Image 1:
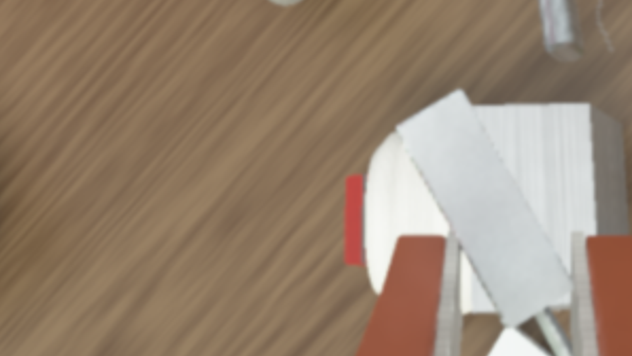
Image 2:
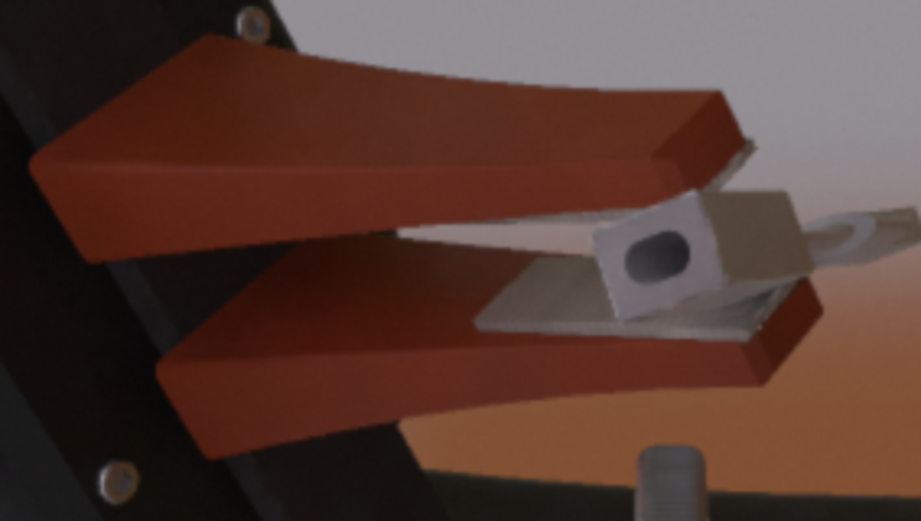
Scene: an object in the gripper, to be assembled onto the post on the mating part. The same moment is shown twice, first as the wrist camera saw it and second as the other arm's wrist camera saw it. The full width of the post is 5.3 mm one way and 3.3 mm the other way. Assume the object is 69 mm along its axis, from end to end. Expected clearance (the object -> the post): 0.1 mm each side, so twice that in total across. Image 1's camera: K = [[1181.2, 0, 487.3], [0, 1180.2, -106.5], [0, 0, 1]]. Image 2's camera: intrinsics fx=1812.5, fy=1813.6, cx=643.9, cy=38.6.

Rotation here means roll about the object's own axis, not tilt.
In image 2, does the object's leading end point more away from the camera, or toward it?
toward

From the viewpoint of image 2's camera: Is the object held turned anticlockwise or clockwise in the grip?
anticlockwise

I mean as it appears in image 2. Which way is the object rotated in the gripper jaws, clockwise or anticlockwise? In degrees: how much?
anticlockwise, 5°

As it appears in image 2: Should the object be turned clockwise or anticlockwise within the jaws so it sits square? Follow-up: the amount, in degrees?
clockwise, 5°
